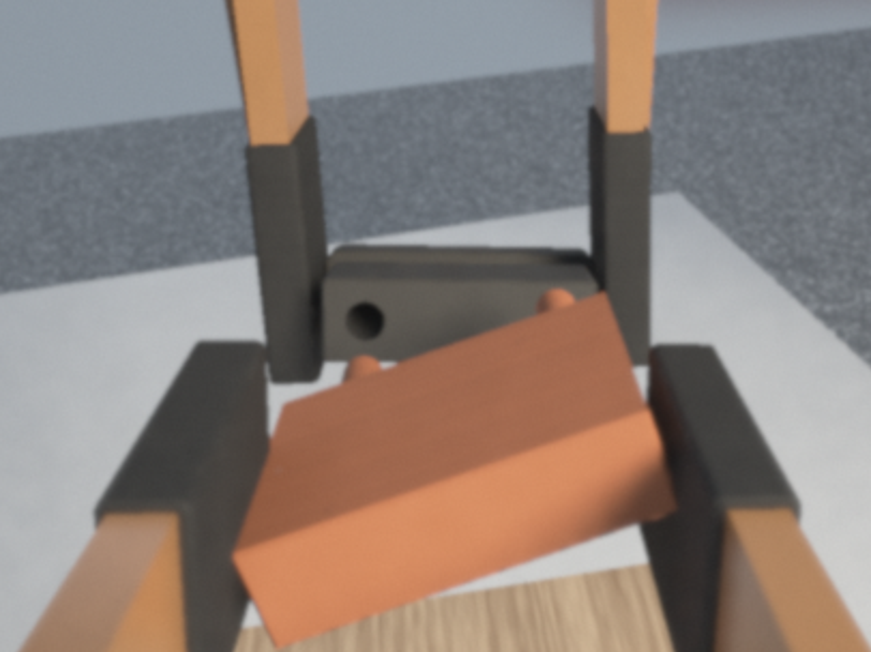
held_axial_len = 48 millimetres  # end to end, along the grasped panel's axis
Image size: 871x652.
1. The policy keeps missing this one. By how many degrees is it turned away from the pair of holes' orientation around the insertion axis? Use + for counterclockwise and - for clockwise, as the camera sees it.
21°

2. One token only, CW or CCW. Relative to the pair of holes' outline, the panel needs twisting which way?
CW

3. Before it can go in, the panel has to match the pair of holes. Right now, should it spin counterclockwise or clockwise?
clockwise

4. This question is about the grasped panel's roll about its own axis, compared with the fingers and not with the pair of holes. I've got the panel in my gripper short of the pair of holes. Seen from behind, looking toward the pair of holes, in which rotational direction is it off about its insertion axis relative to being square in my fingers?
Counter-clockwise

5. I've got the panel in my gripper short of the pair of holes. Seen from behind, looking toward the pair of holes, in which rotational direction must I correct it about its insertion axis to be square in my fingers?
Clockwise

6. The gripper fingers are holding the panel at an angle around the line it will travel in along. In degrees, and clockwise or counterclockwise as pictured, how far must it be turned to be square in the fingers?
21 degrees, clockwise

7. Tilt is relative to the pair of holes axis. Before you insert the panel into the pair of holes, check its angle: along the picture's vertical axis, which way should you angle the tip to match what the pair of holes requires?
Down

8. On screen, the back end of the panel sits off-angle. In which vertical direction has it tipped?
Down
